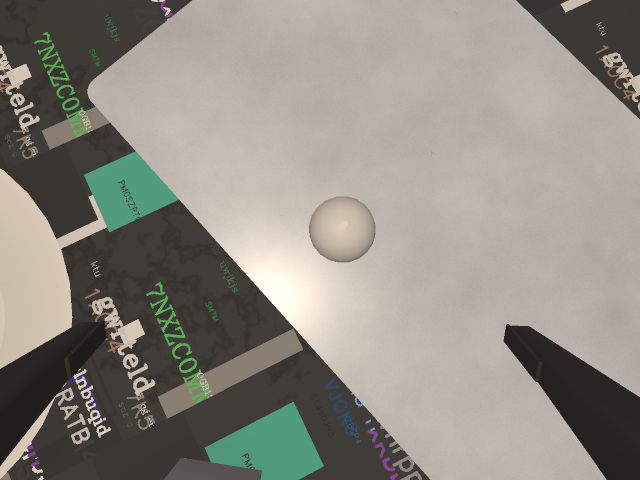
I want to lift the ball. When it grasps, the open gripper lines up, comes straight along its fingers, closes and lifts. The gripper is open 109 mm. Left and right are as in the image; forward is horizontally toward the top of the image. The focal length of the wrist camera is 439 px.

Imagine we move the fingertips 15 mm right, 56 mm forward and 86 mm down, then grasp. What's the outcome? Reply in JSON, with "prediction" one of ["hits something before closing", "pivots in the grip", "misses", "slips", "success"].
{"prediction": "slips"}

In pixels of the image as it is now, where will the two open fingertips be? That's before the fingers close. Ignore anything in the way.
(227, 198) and (451, 201)

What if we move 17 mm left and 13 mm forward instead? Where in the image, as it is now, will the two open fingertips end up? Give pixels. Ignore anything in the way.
(45, 279) and (440, 283)

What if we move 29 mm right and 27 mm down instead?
(232, 323) and (555, 326)

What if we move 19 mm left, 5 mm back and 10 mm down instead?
(57, 343) and (427, 346)

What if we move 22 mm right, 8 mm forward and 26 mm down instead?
(210, 298) and (533, 301)

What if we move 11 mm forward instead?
(108, 287) and (502, 291)

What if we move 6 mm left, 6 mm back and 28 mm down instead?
(124, 342) and (449, 345)

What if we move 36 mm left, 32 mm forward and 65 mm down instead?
(95, 242) and (350, 245)
